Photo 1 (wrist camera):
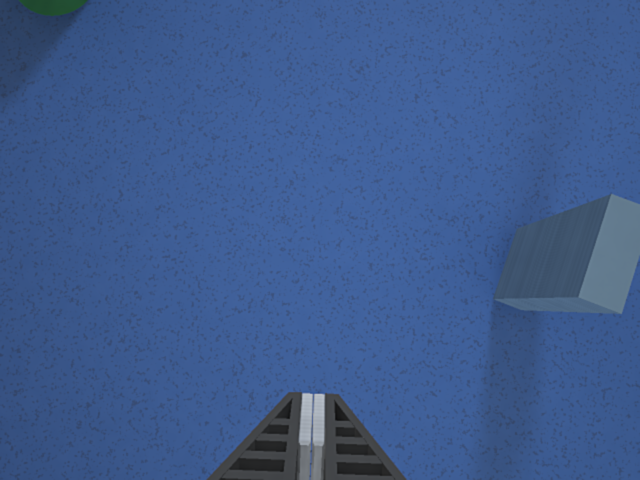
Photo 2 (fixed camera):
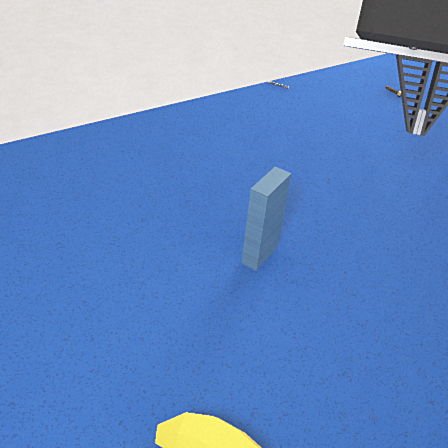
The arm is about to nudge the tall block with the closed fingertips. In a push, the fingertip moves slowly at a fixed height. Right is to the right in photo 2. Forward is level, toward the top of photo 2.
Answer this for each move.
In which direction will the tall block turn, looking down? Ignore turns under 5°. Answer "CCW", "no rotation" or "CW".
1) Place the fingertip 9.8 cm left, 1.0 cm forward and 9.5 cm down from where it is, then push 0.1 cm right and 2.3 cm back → CW
